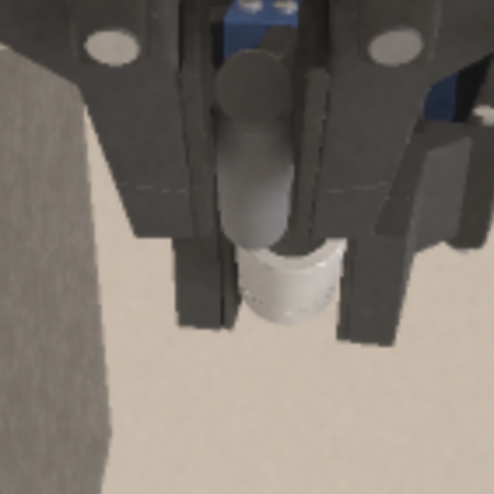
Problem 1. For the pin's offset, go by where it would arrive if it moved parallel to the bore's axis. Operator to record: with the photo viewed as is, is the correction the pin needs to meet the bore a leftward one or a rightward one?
Rightward
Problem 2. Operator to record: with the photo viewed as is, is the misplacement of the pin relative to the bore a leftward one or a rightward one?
Leftward
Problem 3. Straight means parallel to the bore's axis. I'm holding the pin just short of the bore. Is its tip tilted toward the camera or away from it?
Away from the camera.
